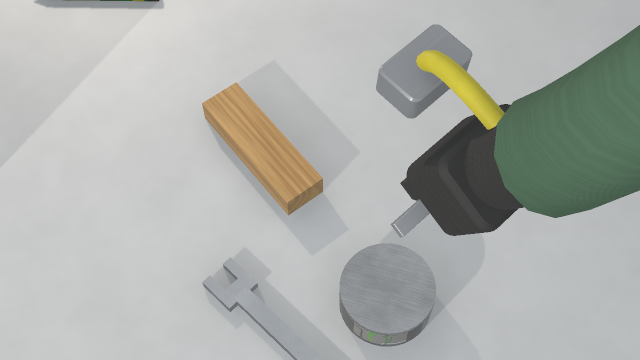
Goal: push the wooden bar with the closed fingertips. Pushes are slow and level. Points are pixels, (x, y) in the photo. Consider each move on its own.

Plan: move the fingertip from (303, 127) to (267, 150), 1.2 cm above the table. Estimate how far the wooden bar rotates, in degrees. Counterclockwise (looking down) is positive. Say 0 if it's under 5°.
-17

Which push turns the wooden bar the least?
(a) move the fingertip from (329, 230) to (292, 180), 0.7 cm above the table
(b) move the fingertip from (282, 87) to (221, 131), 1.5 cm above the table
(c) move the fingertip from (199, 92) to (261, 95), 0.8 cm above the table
(a)

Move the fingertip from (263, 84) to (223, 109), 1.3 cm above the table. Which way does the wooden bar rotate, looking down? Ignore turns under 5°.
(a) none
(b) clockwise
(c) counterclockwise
c
